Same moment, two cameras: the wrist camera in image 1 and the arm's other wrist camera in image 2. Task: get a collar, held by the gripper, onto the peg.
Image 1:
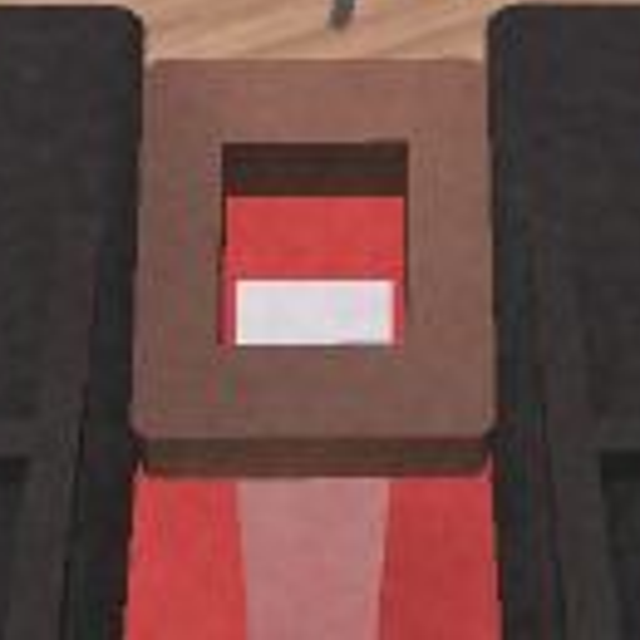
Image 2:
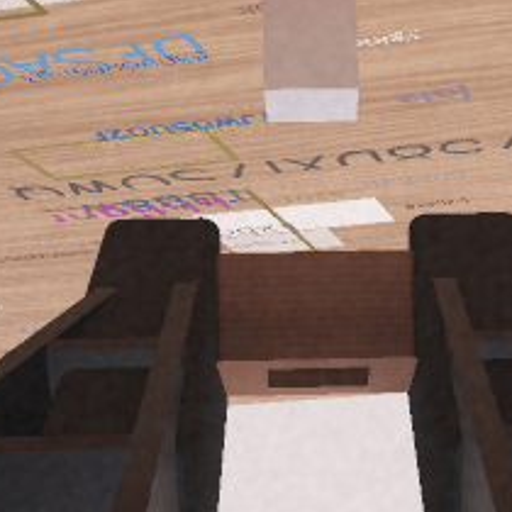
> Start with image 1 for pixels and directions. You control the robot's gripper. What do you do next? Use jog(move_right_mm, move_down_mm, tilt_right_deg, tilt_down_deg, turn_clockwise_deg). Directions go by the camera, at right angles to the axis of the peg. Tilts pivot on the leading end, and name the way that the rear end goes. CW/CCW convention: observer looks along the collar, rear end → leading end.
jog(0.0, -0.2, 0, 0, 0)
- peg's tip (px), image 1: [313, 365]
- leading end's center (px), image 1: [314, 292]
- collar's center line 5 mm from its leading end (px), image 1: [314, 261]
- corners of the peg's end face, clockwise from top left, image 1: [237, 281], [391, 280], [392, 450], [234, 452]
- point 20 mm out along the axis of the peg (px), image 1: [314, 248]
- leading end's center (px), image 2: [315, 275]
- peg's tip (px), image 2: [311, 105]
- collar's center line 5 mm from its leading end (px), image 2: [316, 337]
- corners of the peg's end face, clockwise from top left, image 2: [264, 89], [358, 88], [356, 120], [267, 122]
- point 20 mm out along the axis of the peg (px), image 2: [317, 352]
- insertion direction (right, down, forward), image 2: [-0.03, -0.98, 0.18]
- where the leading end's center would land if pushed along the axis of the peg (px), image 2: [311, 104]
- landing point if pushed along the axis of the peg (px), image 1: [314, 369]
